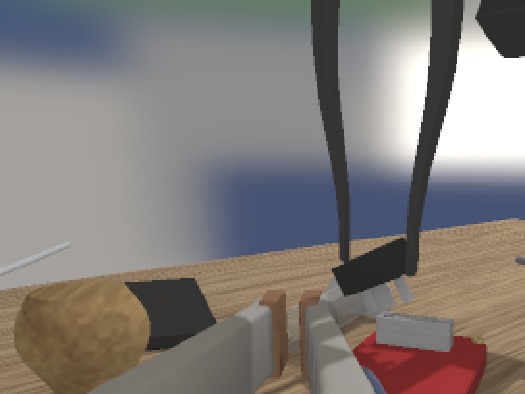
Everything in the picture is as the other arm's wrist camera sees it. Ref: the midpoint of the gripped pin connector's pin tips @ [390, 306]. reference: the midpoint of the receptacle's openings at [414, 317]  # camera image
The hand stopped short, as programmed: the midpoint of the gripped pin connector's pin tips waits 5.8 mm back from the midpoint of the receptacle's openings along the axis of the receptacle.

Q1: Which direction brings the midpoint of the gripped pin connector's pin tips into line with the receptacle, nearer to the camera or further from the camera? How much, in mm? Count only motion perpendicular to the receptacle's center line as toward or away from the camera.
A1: Unclear from this view: somewhere between 3.0 mm nearer and 10.0 mm further. A closer look or another angle would help.
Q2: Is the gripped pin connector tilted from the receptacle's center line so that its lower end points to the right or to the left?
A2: Right
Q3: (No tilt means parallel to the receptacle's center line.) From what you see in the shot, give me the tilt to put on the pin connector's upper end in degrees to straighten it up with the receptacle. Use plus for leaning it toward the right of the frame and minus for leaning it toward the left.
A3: 26°
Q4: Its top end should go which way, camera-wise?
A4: Toward the camera.
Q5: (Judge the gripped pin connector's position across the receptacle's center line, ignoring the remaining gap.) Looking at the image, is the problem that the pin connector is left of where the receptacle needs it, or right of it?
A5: It's left of it.
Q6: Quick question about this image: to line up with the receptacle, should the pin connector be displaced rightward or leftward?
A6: It should be displaced rightward.
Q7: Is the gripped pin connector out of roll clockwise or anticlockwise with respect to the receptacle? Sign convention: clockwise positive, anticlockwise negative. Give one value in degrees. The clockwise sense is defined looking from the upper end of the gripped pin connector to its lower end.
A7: 26
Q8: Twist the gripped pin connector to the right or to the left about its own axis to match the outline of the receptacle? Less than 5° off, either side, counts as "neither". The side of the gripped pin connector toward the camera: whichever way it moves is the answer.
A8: Right
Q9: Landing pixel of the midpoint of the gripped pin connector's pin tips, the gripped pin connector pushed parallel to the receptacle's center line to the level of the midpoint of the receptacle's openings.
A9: [390, 319]
